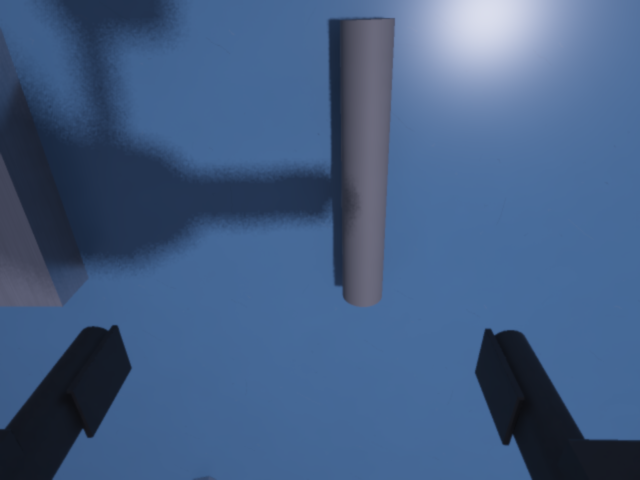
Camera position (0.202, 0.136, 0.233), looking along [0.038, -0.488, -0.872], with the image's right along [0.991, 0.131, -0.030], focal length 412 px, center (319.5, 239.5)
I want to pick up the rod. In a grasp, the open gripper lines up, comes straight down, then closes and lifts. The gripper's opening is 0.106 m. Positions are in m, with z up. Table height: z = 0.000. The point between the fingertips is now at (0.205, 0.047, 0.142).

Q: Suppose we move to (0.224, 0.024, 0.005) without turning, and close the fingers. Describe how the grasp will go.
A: It's held firmly, and lifts cleanly.

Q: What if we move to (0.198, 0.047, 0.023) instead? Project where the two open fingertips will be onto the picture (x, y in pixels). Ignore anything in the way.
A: (207, 192) and (400, 191)

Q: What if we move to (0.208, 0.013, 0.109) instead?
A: (176, 351) and (435, 354)
